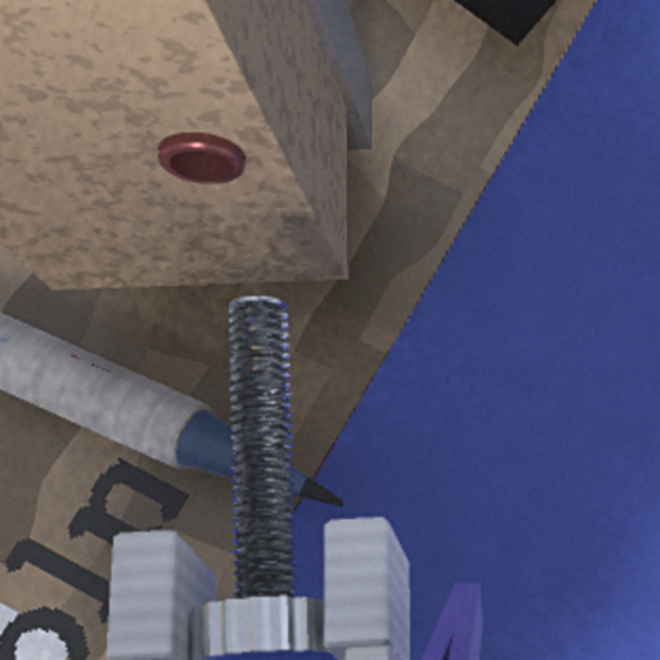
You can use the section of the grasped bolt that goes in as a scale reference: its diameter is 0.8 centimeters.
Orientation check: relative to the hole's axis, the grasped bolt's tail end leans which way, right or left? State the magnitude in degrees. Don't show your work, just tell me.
2° right

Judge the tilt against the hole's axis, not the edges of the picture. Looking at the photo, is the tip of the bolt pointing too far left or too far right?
It's pointing too far left.

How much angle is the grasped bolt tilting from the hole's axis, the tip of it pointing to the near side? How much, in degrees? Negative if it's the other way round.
-2

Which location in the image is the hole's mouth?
(202, 166)

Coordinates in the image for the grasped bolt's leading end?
(258, 306)

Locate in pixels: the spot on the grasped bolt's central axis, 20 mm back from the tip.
(261, 447)

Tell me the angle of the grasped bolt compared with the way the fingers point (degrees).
7

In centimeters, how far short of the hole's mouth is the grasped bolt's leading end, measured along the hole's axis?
2.04 cm

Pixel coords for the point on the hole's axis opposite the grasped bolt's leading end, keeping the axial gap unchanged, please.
(199, 305)

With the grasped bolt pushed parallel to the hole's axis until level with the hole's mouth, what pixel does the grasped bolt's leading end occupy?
(259, 167)
